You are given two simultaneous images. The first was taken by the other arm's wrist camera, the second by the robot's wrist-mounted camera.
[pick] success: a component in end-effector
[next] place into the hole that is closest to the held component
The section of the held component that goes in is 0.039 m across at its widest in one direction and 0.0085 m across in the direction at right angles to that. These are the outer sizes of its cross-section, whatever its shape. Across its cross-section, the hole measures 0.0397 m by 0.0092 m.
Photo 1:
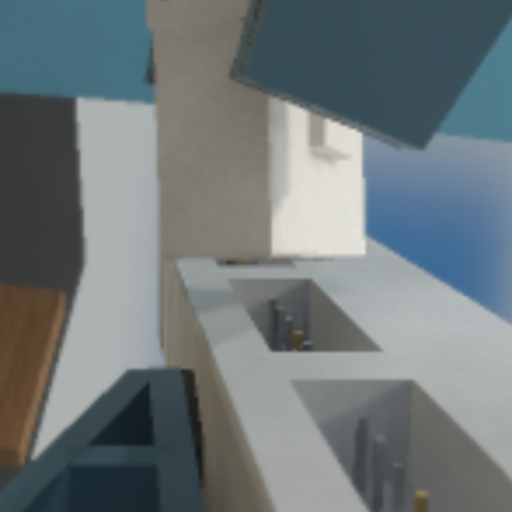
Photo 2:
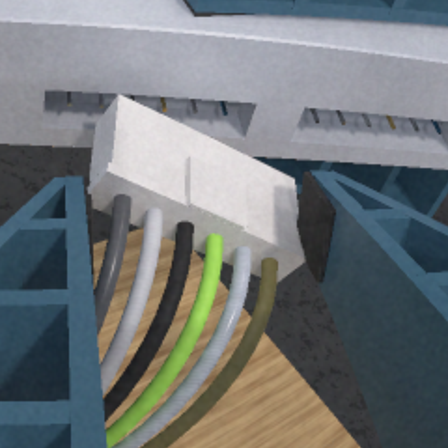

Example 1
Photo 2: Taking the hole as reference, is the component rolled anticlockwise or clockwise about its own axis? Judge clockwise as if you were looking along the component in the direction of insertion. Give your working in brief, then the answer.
Across its leading end, its midline runs from [107, 108] to [280, 190]
Matched to the hole, that would run from [95, 135] to [298, 167]
So it's rolled about 21° clockwise
=> Clockwise
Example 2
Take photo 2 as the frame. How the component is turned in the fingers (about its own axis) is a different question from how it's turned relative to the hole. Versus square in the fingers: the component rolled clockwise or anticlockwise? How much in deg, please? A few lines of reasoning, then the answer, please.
Across its leading end, its midline runs from [107, 108] to [280, 190]
Square in the fingers, that would run from [94, 143] to [301, 159]
So it's rolled about 27° clockwise
=> Clockwise, 27°
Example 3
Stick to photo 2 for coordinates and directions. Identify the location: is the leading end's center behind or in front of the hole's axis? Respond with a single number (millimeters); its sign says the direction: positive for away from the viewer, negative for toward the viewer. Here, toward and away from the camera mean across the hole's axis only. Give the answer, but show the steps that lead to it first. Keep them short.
Photo 2: leading end at [199, 151], hole at [150, 114]
Photo 1: leading end at [278, 258], hole at [294, 309]
Let g be the gap along the axis, d the offset away from photo 2's camera, and s the offset to the right in photo 2
s ≈ 7.7 mm
In photo 2 it looks 8.1 mm out along the axis: 0.68 g + 0.74 d - 0.03 s = 8.1
In photo 1 it looks 4.4 mm out along the axis: 0.99 g - 0.08 d - 0.15 s = 4.4
Solving: g = 6.1 mm, d = 5.7 mm
=> 5.7
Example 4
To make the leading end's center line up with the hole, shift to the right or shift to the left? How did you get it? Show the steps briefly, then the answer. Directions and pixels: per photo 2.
Leading end at [199, 151], hole at [150, 114]
Gap along the axis ≈ 6.1 mm
Pushed straight in, it lands at [194, 128]
Its miss has a component of 40.7 px to the right
Scale that way ≈ 5.28 px/mm
Offset = 40.7 / 5.28 = 7.7 mm
=> Left
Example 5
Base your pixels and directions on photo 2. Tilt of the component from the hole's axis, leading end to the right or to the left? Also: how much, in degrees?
Right, 8°
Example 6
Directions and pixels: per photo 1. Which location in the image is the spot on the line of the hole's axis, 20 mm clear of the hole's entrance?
[297, 95]
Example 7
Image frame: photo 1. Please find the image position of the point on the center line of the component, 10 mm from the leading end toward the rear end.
[274, 142]
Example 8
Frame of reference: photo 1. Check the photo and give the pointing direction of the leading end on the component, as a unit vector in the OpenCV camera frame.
[0.03, 1.00, 0.08]
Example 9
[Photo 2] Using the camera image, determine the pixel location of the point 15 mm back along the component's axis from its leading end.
[200, 213]
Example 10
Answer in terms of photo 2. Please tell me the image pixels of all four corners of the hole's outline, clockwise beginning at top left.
[45, 90], [257, 103], [244, 138], [41, 127]
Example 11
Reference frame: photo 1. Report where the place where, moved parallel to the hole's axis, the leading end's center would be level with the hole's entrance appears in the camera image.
[276, 327]
